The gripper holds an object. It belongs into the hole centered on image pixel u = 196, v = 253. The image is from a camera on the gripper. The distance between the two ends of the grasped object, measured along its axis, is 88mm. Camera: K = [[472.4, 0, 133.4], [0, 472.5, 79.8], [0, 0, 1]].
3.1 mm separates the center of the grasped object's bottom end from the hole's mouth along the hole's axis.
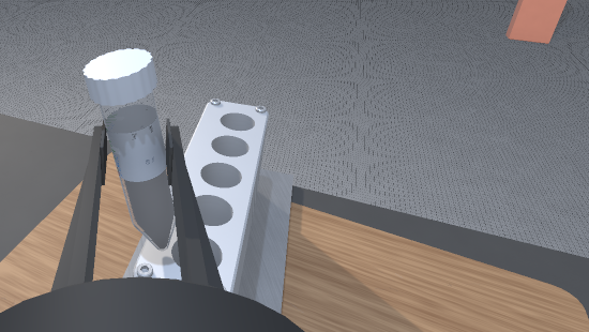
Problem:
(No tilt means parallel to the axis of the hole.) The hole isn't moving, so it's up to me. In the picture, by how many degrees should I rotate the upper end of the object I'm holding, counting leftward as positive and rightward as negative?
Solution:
-12°
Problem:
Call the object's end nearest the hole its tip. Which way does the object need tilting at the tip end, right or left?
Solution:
Left
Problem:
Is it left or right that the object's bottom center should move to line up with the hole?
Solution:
right
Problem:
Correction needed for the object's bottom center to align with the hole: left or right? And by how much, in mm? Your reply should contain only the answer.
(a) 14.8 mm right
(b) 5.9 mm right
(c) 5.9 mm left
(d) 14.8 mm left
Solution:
a
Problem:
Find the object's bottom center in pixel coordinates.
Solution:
[162, 246]
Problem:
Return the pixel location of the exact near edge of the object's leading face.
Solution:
[162, 251]
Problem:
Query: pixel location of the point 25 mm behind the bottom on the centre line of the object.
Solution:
[151, 201]
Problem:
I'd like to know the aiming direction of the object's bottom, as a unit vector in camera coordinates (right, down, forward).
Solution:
[0.21, 0.88, 0.42]
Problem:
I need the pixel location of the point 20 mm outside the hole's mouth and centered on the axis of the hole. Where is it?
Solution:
[199, 217]
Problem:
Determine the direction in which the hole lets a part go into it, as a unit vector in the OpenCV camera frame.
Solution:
[0.00, 0.89, 0.45]
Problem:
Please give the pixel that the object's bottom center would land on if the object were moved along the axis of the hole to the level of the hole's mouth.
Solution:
[162, 251]
